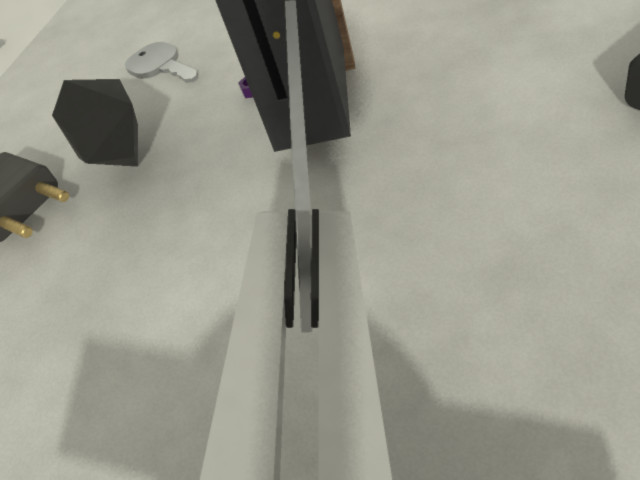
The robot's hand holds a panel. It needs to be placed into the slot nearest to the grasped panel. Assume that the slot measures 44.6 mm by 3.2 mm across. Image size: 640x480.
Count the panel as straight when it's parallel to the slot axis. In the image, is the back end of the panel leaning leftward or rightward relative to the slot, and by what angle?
Rightward, 3°
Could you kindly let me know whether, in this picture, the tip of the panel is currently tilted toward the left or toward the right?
The tip is tilted toward the left.
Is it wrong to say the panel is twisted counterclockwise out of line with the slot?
Yes
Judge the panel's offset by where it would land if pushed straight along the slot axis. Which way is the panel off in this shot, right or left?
It's off to the right.
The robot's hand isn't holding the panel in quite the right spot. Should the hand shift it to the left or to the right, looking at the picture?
It should shift it to the left.
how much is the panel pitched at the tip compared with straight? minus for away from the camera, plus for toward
+3°
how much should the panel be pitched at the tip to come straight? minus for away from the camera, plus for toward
-3°
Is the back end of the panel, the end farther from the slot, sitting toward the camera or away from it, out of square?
Away from it
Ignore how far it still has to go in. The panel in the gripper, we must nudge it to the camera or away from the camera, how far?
To the camera, 2.7 mm.
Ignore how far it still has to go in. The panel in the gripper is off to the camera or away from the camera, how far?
Away from the camera, 2.7 mm.
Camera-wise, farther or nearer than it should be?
Farther
